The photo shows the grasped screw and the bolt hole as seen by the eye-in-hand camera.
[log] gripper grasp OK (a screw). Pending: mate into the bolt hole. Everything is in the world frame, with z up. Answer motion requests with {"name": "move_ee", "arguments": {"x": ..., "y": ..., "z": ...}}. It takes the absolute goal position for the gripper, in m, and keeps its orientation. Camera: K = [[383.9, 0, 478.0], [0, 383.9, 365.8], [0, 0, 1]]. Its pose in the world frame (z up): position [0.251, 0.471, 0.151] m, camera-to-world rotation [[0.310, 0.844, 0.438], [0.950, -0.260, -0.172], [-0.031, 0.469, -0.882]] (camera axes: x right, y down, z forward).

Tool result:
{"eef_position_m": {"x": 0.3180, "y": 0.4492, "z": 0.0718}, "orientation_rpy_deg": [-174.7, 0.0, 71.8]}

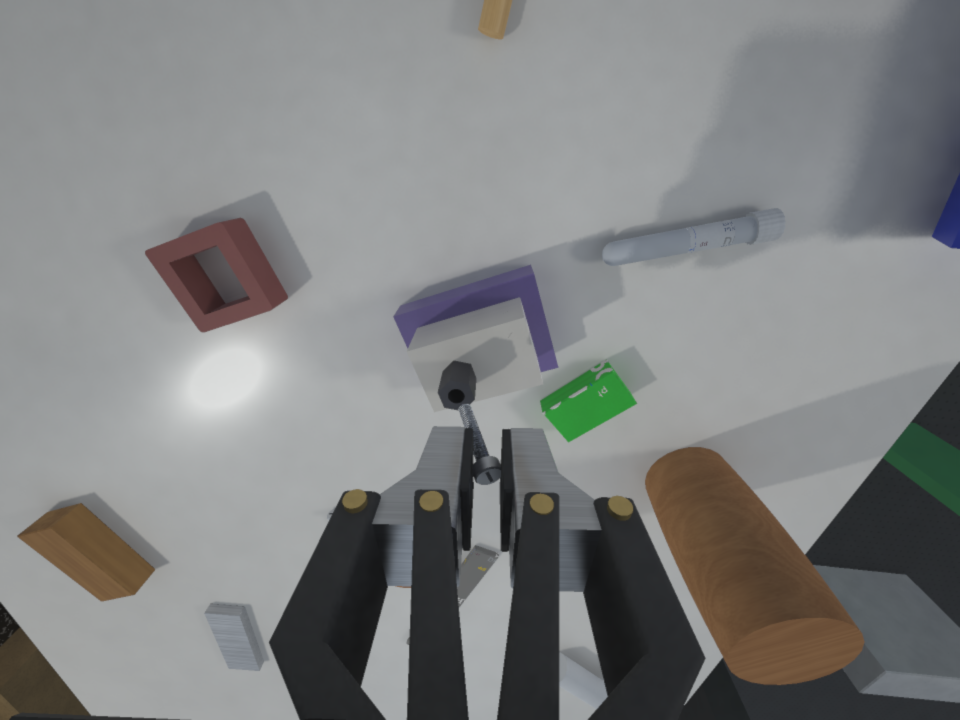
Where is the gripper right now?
{"x": 0.3180, "y": 0.4492, "z": 0.0718}

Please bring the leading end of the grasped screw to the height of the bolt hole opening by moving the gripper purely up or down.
{"name": "move_ee", "arguments": {"x": 0.3180, "y": 0.4492, "z": 0.0646}}
